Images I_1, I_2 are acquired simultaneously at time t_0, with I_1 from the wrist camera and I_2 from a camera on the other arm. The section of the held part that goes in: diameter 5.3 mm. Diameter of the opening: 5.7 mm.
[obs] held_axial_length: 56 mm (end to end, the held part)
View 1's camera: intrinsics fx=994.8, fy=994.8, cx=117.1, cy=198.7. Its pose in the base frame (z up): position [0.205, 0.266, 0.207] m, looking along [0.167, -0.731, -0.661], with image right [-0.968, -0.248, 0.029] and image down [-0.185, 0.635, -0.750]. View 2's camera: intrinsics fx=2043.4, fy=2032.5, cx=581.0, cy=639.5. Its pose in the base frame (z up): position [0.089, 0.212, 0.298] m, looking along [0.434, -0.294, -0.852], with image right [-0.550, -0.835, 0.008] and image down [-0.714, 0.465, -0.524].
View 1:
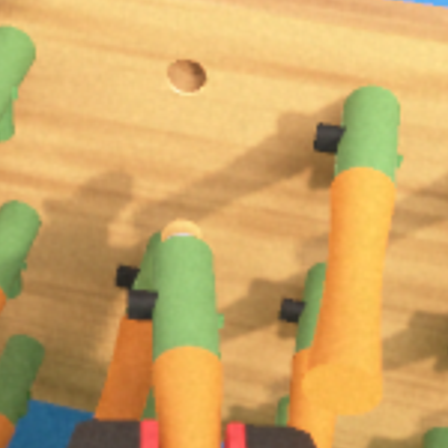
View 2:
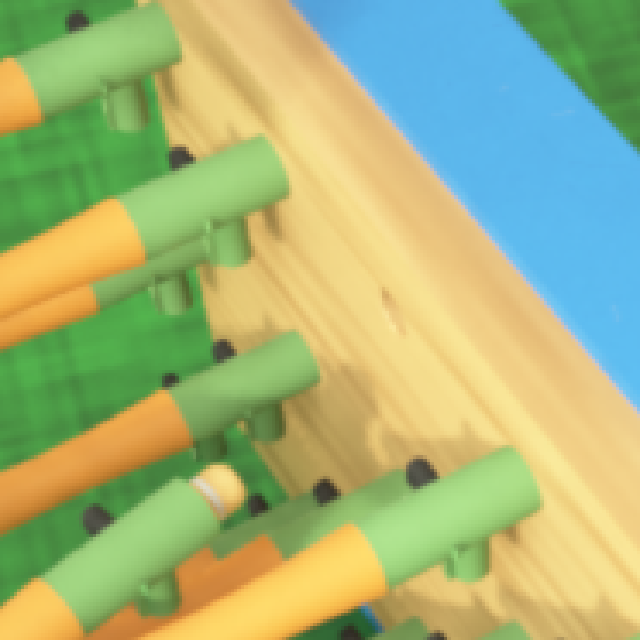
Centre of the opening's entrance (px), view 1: (186, 77)
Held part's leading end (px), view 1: (181, 231)
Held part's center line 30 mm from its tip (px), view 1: (188, 415)
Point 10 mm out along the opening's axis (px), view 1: (171, 117)
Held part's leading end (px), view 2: (232, 481)
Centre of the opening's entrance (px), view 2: (392, 313)
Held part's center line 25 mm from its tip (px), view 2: (49, 617)
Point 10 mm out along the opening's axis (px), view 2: (312, 352)
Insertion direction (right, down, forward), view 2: [0.84, -0.46, 0.29]
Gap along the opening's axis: 24 mm
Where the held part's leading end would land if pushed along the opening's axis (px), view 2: (419, 388)
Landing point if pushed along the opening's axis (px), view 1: (213, 127)
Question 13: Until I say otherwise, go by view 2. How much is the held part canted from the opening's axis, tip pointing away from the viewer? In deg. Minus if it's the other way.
9
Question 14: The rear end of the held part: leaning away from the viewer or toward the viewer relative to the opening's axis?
Toward
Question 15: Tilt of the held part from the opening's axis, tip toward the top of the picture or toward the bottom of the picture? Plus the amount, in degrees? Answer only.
Up, 10°
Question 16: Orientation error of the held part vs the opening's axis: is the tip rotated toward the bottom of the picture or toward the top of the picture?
Up
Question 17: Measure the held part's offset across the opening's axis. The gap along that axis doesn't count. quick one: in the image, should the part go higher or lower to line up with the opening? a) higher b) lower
a
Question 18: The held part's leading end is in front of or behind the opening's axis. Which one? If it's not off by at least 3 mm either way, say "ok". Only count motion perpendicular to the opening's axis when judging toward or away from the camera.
Behind
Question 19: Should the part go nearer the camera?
Yes
